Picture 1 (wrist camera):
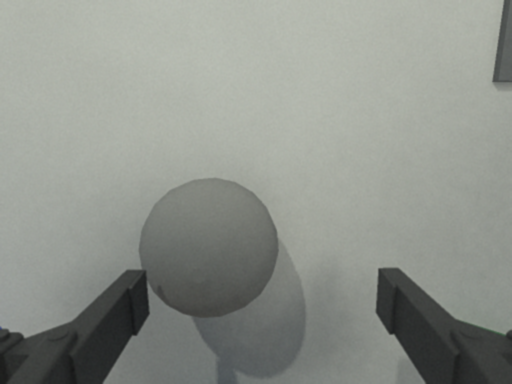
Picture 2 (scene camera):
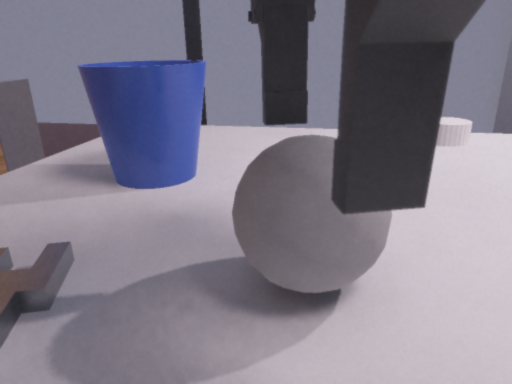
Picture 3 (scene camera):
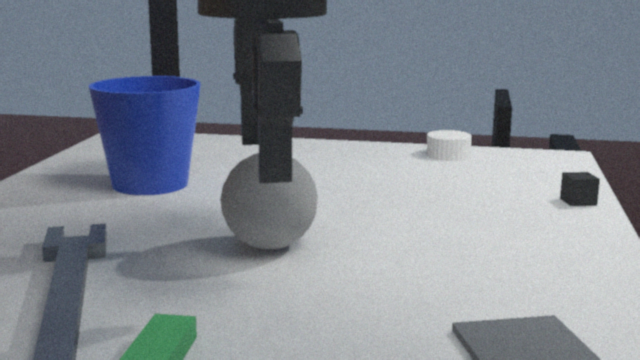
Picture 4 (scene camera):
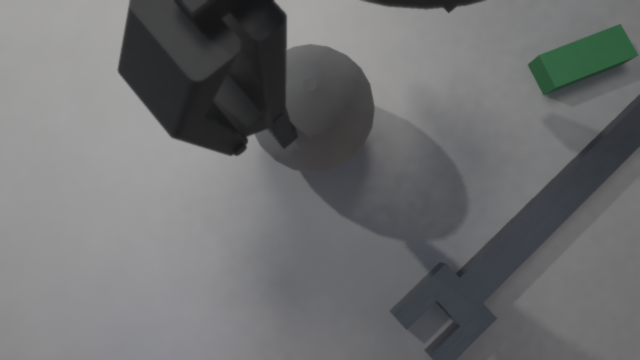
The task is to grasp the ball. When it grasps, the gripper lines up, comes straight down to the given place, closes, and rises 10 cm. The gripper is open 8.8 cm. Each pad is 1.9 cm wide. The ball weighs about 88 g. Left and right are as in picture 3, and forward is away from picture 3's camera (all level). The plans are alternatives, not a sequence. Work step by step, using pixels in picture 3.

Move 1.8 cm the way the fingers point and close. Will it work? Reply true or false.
Open fingertips: (256, 170) and (274, 208)
Their height above the table: 4.8 cm
Way in: a finger hits the ball at (267, 155).
Answer: false

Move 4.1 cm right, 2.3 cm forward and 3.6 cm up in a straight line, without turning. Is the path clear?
Path of the gripper's tip: (264, 160) to (329, 98)
Height above the table: 6.6 cm to 10.3 cm
Nothing is in the way.
Answer: Yes

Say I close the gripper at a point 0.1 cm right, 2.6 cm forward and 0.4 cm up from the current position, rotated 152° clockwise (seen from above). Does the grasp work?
Open fingertips: (232, 134) and (310, 158)
Their height above the table: 7.0 cm
Way in: clear.
Between the pads: nothing. They close 0.5 cm short of it.
Answer: No.

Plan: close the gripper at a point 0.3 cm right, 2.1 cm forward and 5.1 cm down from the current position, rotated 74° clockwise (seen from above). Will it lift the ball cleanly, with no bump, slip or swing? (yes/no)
Open fingertips: (210, 235) and (330, 217)
Their height above the table: 1.6 cm
Way in: clear.
The fingers overlap it by 5.0 cm from their tips.
Width at the pads: 6.4 cm
Once gripped, the pads press on it about 5° from head-on.
Weight: about 88 g
Center of mass: (269, 200), 0.5 cm horizontally from the middle of where it's gripped
The pads can hold that.
Answer: yes

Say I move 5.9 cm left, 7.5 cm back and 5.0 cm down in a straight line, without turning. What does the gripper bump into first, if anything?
Path of the gripper's tip: (264, 160) to (152, 280)
Height above the table: 6.6 cm to 1.6 cm
After 1.0 cm, a finger hits the ball at (260, 153).
Answer: The ball

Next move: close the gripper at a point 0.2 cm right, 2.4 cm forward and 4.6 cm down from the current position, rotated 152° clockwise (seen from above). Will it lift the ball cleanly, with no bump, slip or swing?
Open fingertips: (234, 202) and (310, 234)
Their height above the table: 2.1 cm
Way in: clear.
The fingers overlap it by 4.5 cm from their tips.
Width at the pads: 6.5 cm
Once gripped, the pads press on it head-on.
Weight: about 88 g
Center of mass: (269, 200), 0.2 cm horizontally from the middle of where it's gripped
The pads can hold that.
Answer: Yes.

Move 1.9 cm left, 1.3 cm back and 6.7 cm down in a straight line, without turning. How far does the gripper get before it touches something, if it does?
Path of the gripper's tip: (264, 160) to (234, 266)
Height above the table: 6.6 cm to 0.0 cm
After 0.9 cm, a finger hits the ball at (265, 156).
Answer: About 0.9 cm

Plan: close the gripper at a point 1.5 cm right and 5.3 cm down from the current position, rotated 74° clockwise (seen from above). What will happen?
Open fingertips: (224, 250) and (347, 230)
Their height above the table: 1.3 cm
Way in: clear.
The fingers overlap it by 4.5 cm from their tips.
They meet a corner or a slope.
That's too steep for friction to hold.
Answer: It slips out as the fingers close.
